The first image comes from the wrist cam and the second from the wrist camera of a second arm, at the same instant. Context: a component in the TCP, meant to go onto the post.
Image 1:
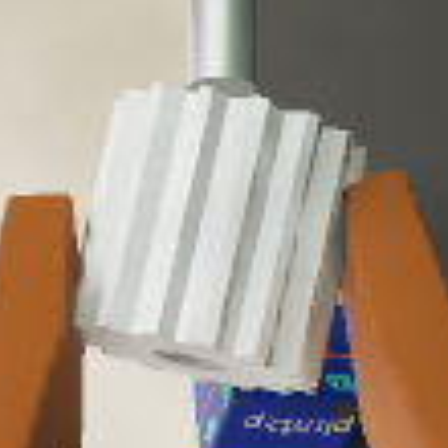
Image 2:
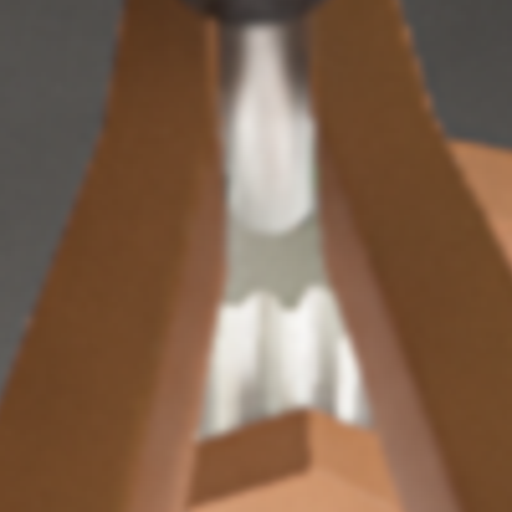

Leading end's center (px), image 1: (242, 130)
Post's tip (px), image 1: (221, 88)
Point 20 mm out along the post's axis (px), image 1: (219, 280)
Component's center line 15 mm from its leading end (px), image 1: (209, 273)
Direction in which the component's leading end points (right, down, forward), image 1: [0.21, -0.96, 0.21]
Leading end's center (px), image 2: (276, 202)
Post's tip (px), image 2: (271, 198)
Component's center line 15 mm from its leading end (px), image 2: (274, 305)
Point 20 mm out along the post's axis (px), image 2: (277, 299)
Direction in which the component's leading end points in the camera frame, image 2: [0.01, -0.71, -0.71]
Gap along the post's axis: 5 mm
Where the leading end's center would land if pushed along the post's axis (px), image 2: (275, 177)
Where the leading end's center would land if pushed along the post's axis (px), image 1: (242, 87)
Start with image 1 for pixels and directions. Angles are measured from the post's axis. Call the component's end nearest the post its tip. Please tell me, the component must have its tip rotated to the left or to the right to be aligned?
To the left.
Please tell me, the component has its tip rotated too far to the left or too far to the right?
Too far to the right.
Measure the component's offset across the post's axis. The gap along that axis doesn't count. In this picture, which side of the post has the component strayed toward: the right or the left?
It has strayed toward the right.
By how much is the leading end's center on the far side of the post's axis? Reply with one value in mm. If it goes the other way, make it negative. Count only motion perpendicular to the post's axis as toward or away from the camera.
0
